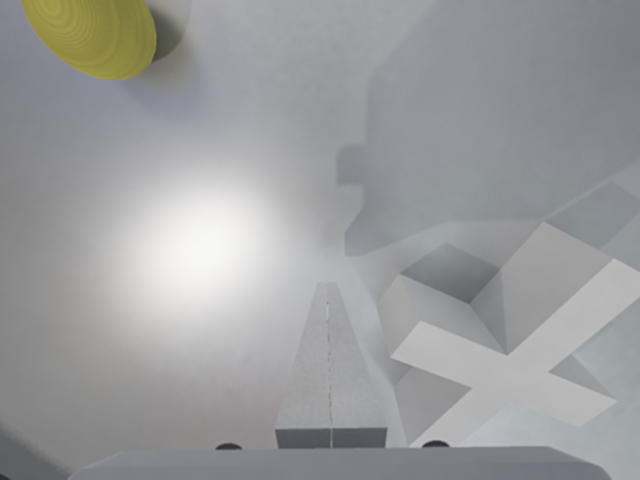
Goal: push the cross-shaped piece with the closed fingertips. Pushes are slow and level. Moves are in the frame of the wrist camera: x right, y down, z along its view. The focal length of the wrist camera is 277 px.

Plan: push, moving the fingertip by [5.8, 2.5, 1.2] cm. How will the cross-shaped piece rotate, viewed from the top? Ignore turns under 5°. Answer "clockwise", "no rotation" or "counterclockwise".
no rotation

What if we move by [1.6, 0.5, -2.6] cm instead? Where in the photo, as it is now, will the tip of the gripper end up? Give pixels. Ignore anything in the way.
[376, 321]

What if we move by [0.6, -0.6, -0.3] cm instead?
[341, 280]
